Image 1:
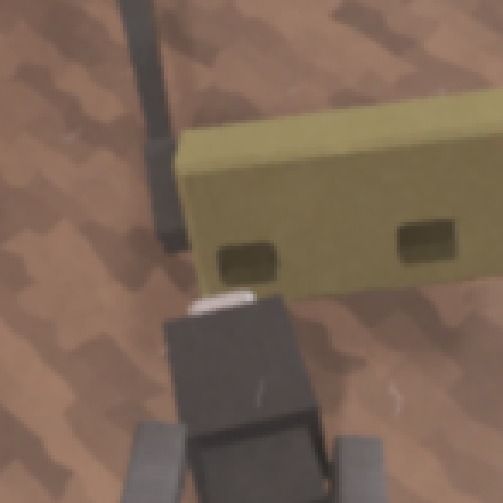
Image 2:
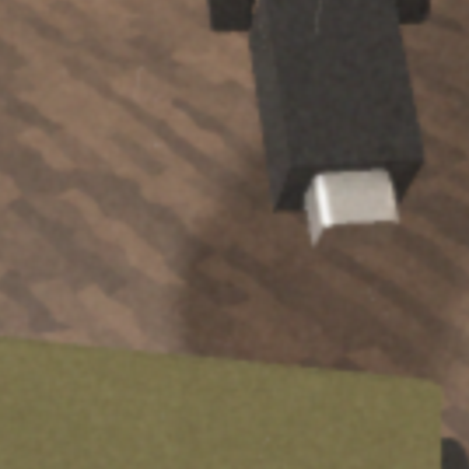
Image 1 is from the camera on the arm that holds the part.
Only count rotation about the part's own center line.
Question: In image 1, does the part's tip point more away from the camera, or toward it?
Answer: away
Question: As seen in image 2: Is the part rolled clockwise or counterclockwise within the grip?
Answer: clockwise
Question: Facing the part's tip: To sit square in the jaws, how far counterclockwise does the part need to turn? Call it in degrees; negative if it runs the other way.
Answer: 14
